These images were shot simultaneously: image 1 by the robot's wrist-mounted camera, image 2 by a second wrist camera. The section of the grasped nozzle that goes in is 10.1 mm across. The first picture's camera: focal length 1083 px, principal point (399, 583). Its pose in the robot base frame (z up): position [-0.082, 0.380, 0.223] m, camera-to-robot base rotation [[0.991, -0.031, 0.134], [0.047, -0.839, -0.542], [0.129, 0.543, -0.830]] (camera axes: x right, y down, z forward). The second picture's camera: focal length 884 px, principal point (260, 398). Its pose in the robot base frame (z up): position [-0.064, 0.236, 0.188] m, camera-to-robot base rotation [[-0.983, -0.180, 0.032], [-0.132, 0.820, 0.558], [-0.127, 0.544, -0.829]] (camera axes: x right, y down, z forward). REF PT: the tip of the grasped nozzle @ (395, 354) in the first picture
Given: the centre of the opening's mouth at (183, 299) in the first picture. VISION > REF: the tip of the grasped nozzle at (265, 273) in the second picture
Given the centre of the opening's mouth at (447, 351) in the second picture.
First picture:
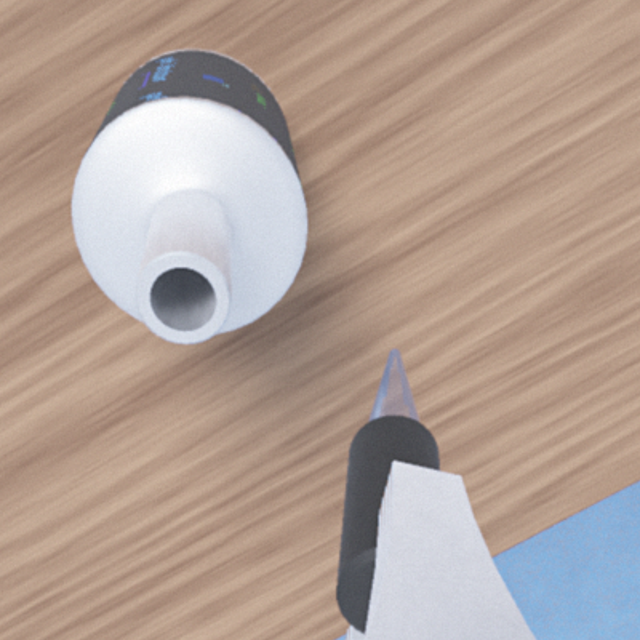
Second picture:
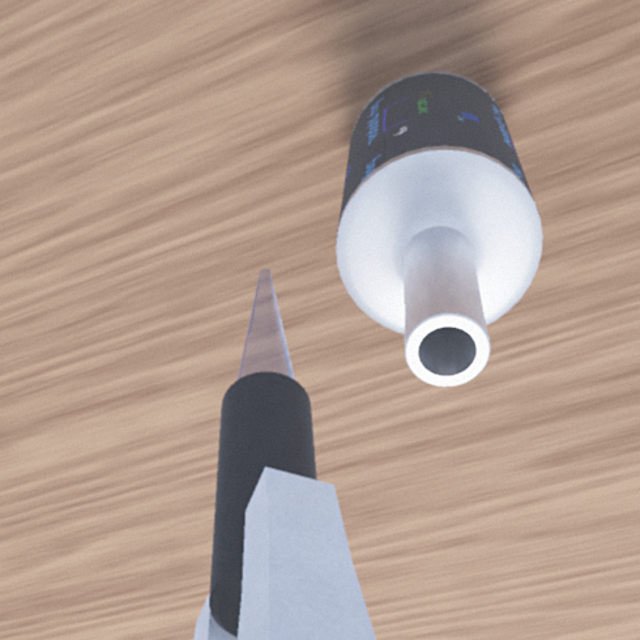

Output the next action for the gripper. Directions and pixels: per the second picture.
Swing the grasped nozzle's tail end 7° to the left, pivoting on its tip. Shift the grasped nozzle 35.5 mm to the right and 14.3 mm away from the viewer. Then slide it straight in.
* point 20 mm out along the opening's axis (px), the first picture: (178, 341)
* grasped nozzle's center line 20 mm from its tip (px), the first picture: (394, 396)
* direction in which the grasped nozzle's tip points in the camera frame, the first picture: [0.00, -0.53, 0.85]
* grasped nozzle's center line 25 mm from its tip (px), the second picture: (265, 343)
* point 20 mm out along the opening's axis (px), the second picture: (452, 409)
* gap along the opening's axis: 0.3 mm
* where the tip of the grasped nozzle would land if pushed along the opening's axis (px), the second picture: (265, 272)
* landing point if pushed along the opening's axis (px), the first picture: (394, 353)
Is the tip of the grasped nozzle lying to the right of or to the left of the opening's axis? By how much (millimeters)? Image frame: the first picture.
35.5 mm right
